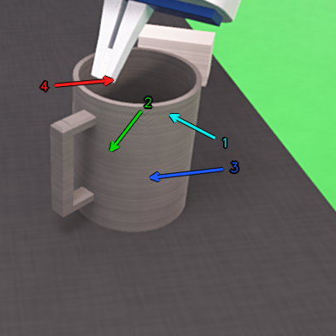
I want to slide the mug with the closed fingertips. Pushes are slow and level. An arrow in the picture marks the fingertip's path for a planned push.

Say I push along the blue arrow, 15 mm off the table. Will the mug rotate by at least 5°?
No
